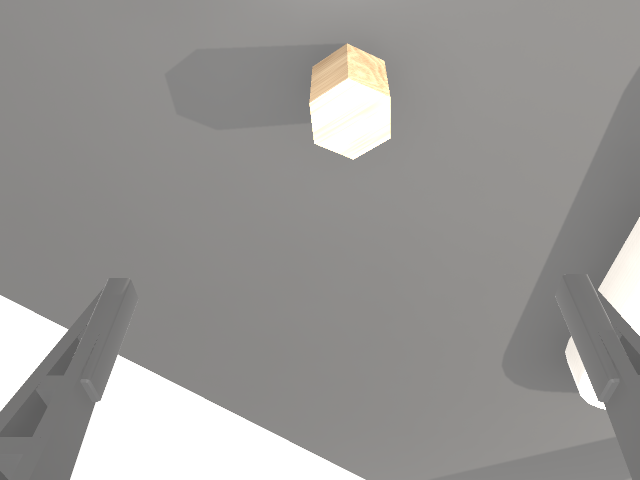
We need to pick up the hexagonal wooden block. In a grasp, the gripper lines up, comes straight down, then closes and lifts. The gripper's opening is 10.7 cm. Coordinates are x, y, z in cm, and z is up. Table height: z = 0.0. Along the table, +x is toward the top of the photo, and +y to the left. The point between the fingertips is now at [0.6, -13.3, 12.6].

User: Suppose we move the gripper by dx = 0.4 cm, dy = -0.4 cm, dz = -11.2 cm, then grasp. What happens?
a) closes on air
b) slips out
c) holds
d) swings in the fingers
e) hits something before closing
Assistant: c

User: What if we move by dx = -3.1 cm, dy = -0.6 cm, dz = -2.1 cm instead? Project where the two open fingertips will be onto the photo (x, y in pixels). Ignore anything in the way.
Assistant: [194, 307] and [527, 305]

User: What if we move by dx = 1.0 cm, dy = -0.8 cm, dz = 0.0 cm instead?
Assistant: [159, 260] and [606, 256]

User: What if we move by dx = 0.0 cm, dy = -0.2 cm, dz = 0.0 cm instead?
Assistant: [142, 288] and [564, 284]
